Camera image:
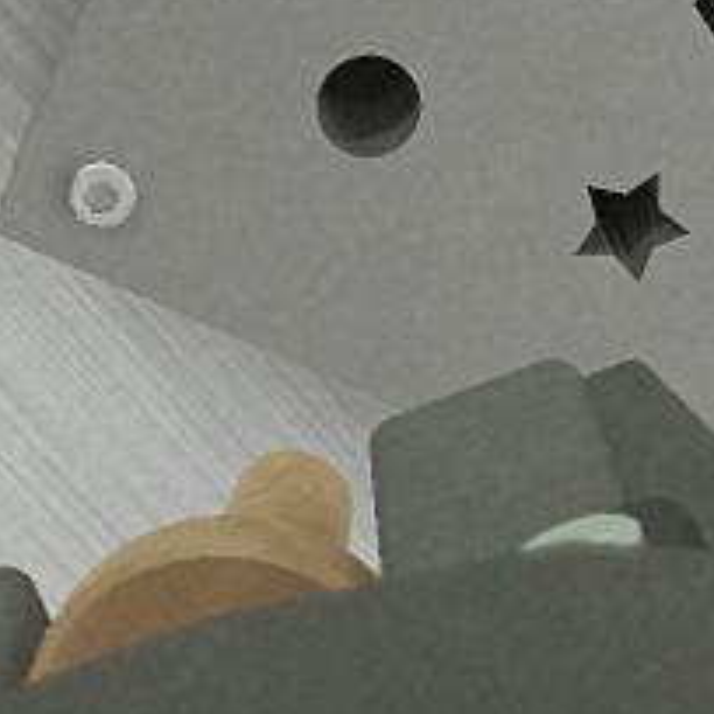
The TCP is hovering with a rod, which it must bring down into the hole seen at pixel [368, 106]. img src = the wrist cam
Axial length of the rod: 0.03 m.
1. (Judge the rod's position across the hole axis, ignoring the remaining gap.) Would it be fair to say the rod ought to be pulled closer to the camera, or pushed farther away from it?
pulled
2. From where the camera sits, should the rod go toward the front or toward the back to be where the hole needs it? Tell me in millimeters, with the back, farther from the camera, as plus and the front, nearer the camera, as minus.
-9.3 mm
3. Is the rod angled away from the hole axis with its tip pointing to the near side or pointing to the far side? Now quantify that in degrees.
Far side, 8°
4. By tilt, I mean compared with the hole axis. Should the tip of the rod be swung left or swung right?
It should be swung left.
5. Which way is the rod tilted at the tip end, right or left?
Right
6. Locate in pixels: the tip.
[291, 510]
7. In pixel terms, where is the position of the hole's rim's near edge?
[364, 55]
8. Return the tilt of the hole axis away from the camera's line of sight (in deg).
15°
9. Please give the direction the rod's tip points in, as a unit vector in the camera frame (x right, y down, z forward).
[0.07, -0.24, 0.97]
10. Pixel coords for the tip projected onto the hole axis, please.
[401, 323]
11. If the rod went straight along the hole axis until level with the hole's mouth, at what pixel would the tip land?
[285, 254]
